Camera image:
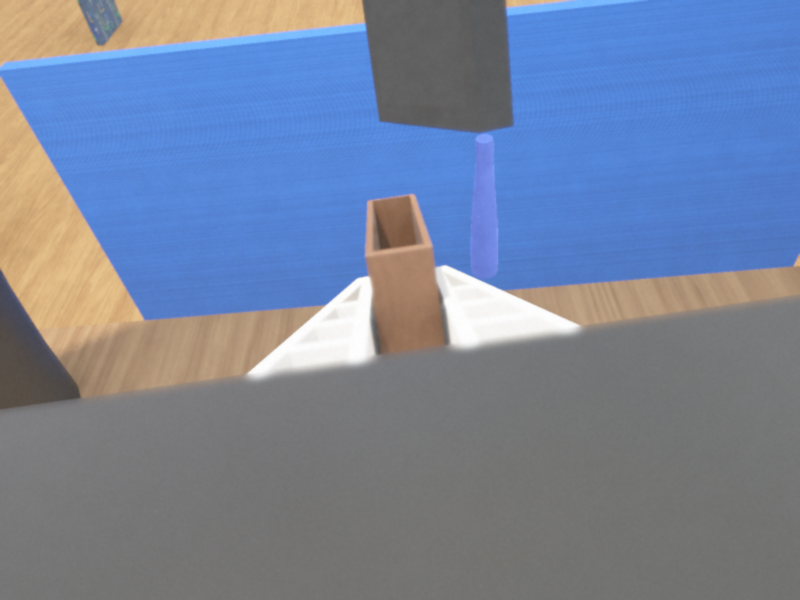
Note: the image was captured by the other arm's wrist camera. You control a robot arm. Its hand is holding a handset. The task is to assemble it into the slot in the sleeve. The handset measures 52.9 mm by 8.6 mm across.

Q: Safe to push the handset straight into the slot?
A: Not yet. Swing the handset's back end 2 degrees away from the camera, pivoting on its tip. Roll it 23 degrees clockwise, as seen from its back end. Move the handset 13.7 mm left and 4.6 mm toward the camera. Then push it straight in.
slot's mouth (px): (394, 218)
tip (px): (437, 123)
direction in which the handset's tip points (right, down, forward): [0.13, 0.91, 0.38]
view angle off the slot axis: 77 degrees
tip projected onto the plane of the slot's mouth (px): (446, 207)
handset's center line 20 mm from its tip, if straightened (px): (427, 36)
